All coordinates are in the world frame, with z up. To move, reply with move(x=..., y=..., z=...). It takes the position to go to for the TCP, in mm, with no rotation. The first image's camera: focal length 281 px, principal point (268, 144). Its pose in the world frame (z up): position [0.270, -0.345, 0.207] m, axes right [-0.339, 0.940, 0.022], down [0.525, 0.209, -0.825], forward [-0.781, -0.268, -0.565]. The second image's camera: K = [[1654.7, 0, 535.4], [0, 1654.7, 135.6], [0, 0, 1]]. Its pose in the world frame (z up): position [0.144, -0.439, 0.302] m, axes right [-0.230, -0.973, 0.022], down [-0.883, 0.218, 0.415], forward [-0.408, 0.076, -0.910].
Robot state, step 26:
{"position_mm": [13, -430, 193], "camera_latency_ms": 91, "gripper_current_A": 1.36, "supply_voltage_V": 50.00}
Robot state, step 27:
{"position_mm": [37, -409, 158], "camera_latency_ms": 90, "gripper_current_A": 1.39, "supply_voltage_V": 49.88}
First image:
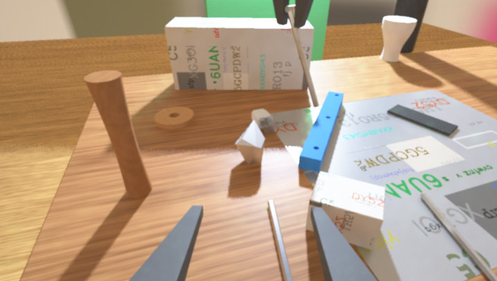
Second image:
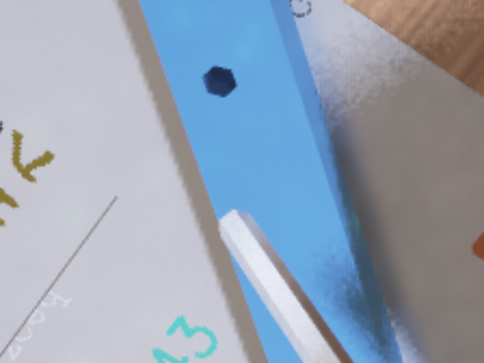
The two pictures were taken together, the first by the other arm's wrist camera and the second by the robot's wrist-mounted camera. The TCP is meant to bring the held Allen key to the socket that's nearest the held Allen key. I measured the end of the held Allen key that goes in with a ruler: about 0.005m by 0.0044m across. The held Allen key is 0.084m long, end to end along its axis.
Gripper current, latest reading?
1.39 A
